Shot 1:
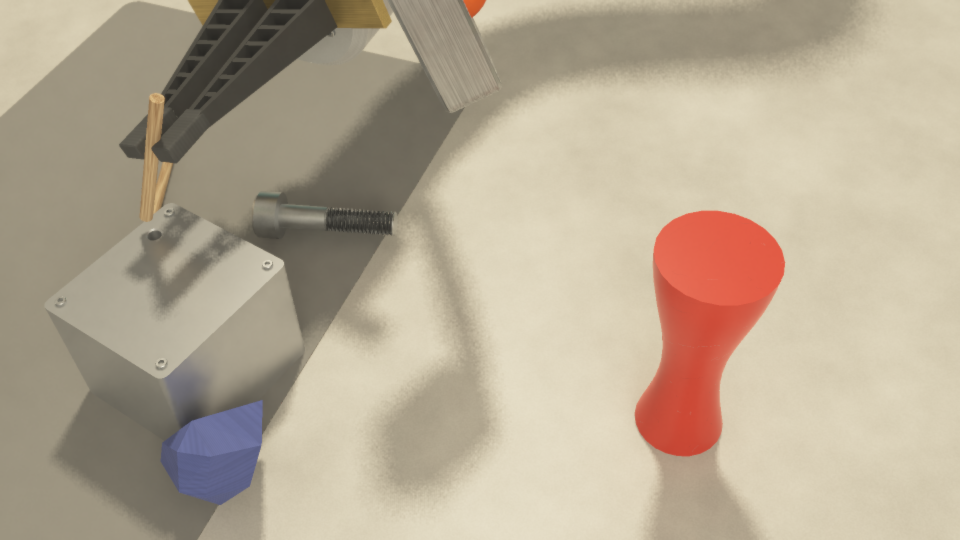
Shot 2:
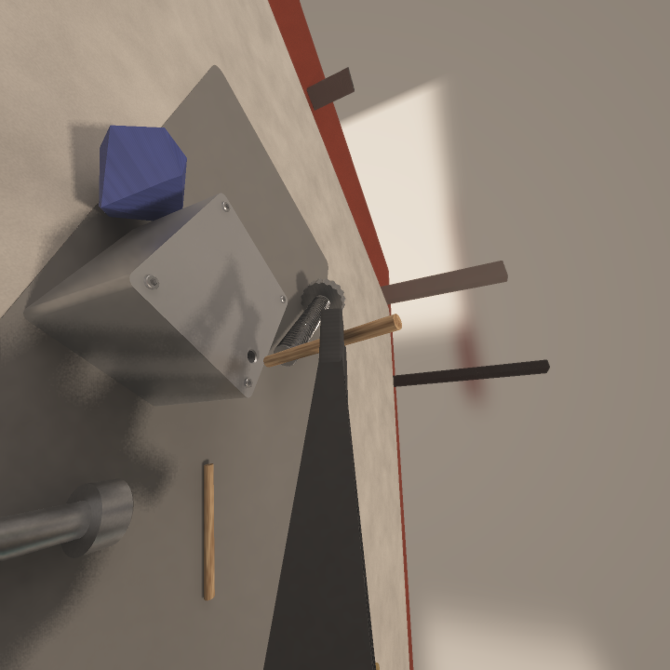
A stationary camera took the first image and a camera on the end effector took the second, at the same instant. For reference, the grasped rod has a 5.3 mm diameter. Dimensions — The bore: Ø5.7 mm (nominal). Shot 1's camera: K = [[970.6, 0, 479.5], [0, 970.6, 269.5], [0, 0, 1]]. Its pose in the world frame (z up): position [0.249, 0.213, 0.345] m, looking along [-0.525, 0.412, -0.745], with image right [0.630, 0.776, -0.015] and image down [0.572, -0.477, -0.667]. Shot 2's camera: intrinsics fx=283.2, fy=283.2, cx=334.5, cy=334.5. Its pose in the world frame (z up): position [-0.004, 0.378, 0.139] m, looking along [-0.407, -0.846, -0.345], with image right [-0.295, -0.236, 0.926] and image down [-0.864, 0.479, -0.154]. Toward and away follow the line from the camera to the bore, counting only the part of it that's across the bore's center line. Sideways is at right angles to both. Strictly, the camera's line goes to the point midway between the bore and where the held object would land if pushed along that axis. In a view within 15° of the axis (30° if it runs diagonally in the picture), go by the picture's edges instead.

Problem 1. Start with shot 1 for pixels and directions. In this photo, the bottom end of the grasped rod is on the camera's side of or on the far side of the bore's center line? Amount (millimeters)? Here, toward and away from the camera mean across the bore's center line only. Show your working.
Shot 1: tip at (146, 216), bore at (154, 234)
Shot 2: tip at (268, 361), bore at (252, 356)
Let g be the gap along the axis, d the offset away from shot 1's camera, and s the offset to the right in shot 1
s ≈ -0.4 mm
In shot 1 it looks 7.8 mm out along the axis: 0.74 g + 0.68 d = 7.8
In shot 2 it looks 3.4 mm across the axis (down is positive): 0.97 d + 0.26 s = 3.4
Solving: g = 7.2 mm, d = 3.6 mm
=> far side, 3.6 mm
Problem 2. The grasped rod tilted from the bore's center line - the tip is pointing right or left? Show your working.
Tip at (146, 216)
50 mm back along its center line: (154, 130)
If it were straight, that would be at (109, 121)
The difference has a component of 37.9 px right
At about 2.8 px/mm, that's 37.9 / 2.8 = 13.5 mm
Its tail end leans asin(13.5 / 50) = 16° that way, so its tip points left
=> left
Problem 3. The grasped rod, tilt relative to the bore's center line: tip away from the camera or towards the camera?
away
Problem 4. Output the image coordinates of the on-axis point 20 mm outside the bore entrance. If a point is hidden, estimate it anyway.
(140, 199)
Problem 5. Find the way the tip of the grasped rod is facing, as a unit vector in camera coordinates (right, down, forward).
[-0.31, 0.60, 0.74]
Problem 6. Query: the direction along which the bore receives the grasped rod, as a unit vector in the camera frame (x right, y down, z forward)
[0.01, 0.67, 0.74]
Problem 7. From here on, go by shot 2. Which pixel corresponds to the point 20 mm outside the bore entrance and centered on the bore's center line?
(290, 350)
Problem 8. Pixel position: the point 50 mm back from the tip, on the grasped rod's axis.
(355, 334)
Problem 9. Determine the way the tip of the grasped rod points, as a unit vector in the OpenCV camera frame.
[-0.75, 0.24, 0.61]
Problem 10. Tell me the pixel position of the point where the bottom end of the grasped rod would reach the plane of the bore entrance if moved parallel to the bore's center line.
(255, 363)
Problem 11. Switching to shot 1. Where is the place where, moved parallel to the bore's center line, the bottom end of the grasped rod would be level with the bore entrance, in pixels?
(150, 229)
